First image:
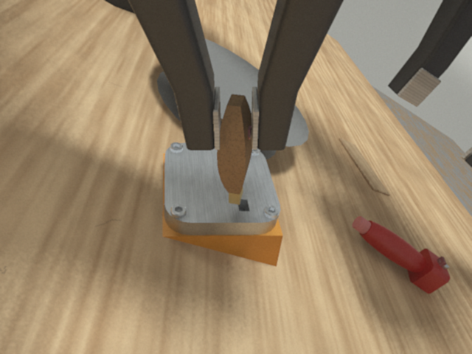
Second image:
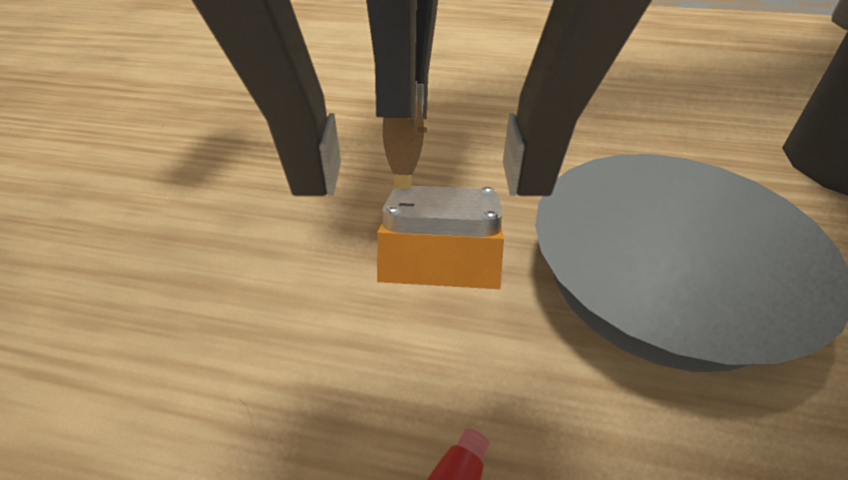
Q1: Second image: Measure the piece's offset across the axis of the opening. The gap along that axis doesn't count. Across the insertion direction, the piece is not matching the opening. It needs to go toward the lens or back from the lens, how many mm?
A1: Toward the lens, 5 mm.
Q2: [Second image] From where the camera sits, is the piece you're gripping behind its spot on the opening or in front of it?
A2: Behind
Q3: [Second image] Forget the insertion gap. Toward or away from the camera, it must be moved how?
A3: Toward the camera
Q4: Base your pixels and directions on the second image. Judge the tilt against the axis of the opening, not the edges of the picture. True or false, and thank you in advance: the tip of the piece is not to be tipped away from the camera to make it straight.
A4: False
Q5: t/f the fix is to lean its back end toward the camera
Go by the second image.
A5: true
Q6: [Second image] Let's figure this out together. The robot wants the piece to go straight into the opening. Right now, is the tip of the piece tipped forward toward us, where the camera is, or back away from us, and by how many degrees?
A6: Forward toward us, 9.2 degrees.
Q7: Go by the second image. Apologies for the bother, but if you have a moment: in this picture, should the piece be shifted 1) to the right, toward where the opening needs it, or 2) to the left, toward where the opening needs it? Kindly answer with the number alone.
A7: 1
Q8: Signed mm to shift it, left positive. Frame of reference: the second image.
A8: -2 mm
